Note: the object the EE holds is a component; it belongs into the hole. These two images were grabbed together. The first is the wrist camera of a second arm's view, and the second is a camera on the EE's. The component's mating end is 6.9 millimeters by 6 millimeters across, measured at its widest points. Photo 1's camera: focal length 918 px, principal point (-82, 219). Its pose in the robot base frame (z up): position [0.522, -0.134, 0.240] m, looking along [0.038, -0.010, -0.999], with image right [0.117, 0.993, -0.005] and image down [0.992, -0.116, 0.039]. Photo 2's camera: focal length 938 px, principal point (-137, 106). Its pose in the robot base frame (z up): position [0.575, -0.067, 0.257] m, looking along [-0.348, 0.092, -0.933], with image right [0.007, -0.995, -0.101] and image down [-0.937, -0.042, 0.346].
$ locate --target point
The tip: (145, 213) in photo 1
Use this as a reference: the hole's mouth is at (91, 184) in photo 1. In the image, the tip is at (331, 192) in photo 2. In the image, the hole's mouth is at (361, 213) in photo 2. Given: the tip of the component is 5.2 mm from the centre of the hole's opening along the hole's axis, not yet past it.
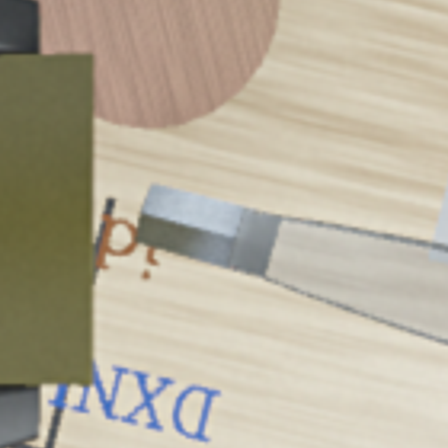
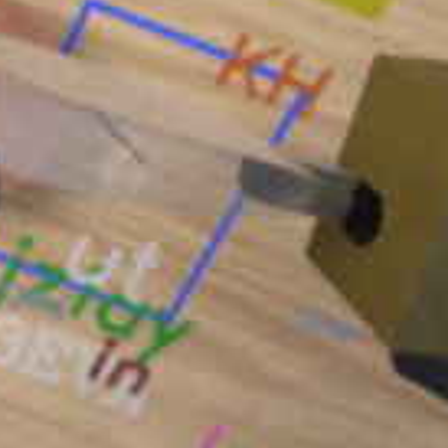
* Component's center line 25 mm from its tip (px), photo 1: (426, 289)
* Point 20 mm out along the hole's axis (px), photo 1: (303, 183)
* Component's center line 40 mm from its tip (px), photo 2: (67, 118)
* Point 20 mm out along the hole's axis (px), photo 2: (204, 201)
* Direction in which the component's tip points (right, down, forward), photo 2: [0.88, 0.23, 0.42]
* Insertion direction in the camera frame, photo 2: [0.99, 0.09, 0.10]
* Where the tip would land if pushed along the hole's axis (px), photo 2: (372, 195)
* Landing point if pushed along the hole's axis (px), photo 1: (91, 213)

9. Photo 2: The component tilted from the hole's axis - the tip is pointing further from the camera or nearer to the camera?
Further

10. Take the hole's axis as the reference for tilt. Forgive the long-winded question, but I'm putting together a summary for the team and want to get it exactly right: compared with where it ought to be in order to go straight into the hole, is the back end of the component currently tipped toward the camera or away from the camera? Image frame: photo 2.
Toward

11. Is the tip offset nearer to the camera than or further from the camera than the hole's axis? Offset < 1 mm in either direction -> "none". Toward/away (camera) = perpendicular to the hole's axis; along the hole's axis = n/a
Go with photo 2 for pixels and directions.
Nearer

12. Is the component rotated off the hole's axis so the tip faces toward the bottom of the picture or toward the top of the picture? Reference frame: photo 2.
Down

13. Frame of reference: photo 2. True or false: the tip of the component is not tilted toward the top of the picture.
True

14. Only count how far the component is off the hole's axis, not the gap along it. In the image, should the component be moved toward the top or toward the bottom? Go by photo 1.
Top

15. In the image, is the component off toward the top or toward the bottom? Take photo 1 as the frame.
Bottom

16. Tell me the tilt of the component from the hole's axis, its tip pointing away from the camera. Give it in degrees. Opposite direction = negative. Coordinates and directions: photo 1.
15

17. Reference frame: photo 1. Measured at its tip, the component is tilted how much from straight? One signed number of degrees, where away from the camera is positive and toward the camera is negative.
+15°
